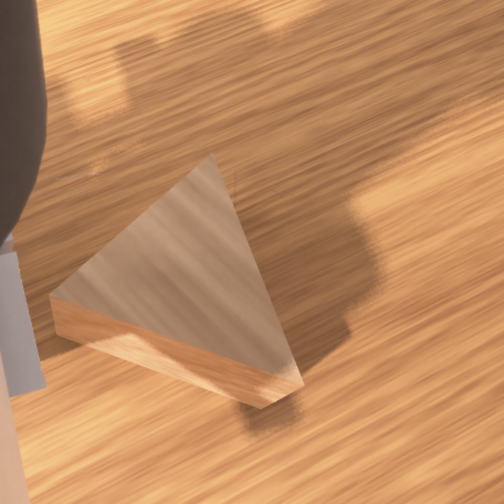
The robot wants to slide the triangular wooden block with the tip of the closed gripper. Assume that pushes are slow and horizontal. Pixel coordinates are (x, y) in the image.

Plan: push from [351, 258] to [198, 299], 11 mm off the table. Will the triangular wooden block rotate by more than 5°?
No
